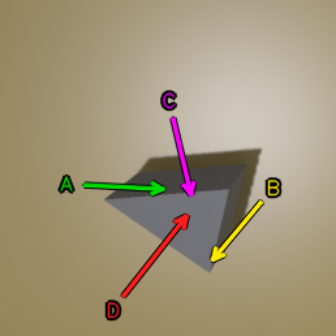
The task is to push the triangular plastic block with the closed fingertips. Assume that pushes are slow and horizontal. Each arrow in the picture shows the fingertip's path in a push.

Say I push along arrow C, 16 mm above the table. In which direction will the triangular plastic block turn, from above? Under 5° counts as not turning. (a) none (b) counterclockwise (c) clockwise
a
